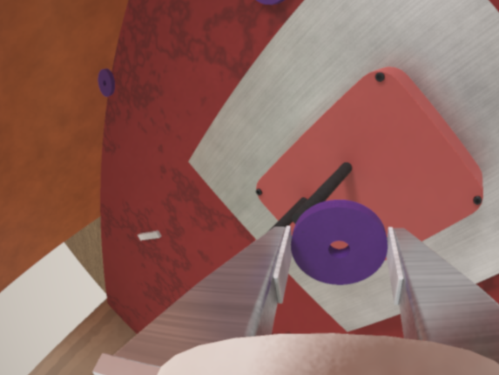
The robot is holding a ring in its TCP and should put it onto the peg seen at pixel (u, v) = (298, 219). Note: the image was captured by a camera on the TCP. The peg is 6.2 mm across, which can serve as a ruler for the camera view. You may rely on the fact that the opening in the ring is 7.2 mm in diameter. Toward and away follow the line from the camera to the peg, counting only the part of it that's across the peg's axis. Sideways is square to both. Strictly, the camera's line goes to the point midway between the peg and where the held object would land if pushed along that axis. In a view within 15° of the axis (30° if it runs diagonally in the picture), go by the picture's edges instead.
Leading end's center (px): (339, 240)
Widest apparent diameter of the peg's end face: 16 px
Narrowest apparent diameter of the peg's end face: 11 px
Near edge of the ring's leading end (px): (365, 205)
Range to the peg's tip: 12.8 cm
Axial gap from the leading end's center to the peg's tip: 9.9 mm
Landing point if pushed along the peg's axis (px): (349, 225)
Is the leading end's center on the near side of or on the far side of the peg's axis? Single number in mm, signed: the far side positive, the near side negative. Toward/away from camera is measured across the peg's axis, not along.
-13.8
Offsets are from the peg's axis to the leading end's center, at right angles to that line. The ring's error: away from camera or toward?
Toward the camera.
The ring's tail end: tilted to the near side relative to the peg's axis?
Yes
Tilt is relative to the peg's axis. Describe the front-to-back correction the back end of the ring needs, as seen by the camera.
Leaning away from the camera
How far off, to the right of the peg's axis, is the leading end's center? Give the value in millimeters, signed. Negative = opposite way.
16.4
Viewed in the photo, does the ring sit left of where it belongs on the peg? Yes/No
No
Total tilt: 21°
